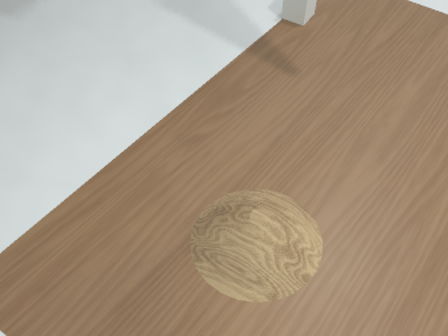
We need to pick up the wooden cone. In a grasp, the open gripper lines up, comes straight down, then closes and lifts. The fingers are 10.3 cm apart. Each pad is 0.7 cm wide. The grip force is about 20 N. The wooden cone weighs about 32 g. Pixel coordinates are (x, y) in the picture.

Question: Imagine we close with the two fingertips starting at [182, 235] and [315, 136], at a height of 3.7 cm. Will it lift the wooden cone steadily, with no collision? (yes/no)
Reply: no
